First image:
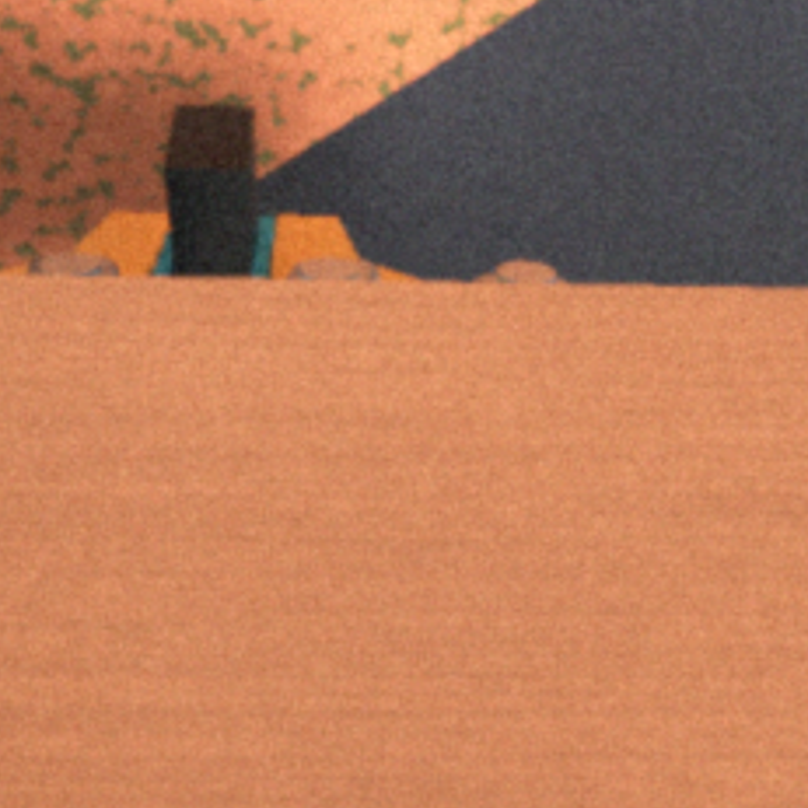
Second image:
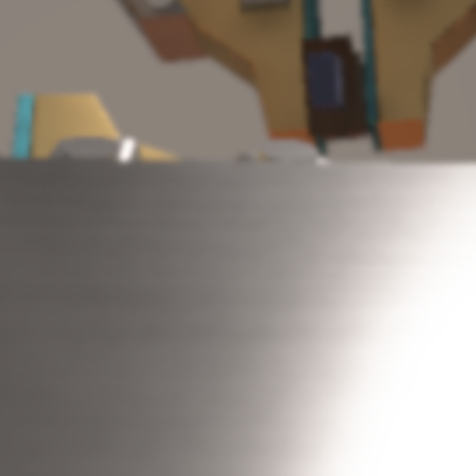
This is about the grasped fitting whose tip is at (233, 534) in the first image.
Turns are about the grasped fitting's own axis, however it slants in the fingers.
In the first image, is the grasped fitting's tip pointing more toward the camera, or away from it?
away
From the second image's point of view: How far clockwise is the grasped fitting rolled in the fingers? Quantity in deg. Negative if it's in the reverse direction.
0
